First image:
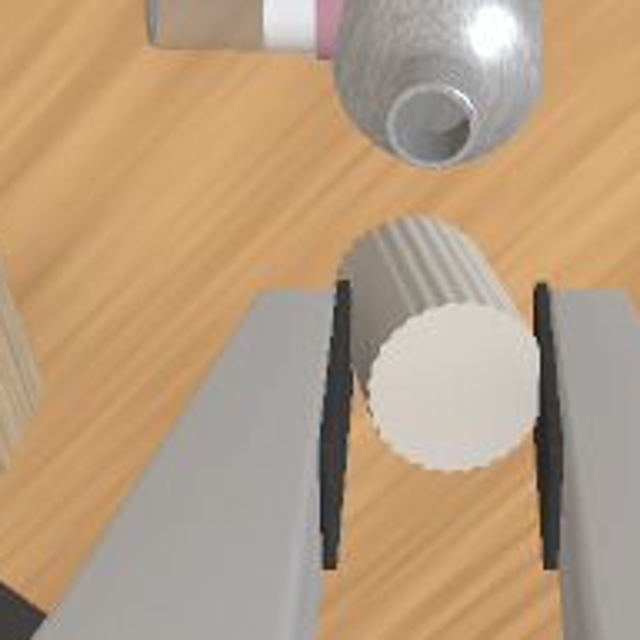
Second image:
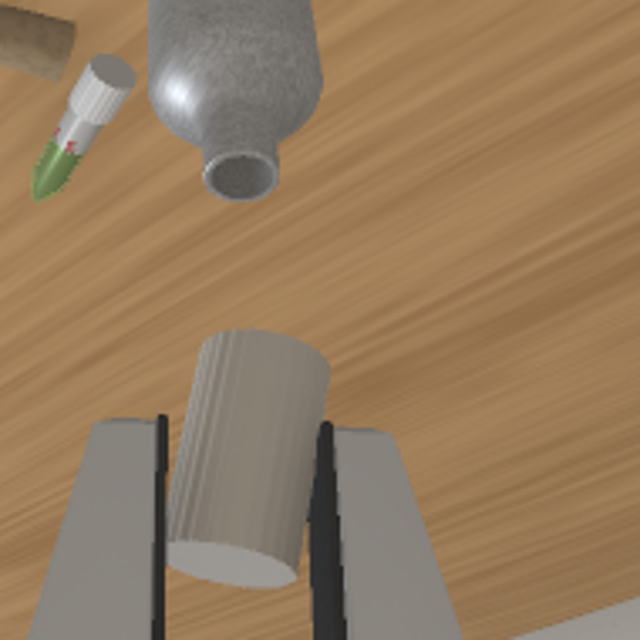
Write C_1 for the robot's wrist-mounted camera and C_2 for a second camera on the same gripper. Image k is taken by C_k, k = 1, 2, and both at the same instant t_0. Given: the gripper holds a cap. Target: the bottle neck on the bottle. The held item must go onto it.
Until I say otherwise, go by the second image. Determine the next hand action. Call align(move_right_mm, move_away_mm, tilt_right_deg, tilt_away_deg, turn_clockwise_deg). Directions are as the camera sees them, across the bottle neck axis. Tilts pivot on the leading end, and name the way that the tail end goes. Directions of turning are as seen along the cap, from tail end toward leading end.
align(-1.5, 3.6, 13, -7, 0)
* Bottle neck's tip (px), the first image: (431, 127)
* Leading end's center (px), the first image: (410, 291)
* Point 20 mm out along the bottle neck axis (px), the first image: (425, 194)
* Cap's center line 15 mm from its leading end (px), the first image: (435, 340)
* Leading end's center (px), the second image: (265, 362)
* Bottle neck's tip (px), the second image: (242, 177)
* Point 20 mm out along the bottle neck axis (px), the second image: (249, 280)
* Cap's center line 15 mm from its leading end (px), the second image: (245, 469)
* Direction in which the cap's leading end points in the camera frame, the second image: [0.19, -0.90, 0.38]
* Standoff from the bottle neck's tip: 36.3 mm
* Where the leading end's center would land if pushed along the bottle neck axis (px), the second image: (250, 160)
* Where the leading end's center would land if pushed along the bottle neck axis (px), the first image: (424, 155)
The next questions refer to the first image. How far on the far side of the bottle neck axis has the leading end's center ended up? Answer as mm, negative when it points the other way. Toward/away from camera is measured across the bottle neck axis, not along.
3.9
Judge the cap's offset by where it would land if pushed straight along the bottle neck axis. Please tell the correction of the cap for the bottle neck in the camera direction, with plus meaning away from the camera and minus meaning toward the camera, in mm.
-3.9 mm
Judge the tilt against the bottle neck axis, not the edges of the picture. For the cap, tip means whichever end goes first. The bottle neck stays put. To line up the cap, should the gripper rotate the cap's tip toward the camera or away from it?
Rotate the tip 10° toward the camera.
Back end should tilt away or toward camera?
away
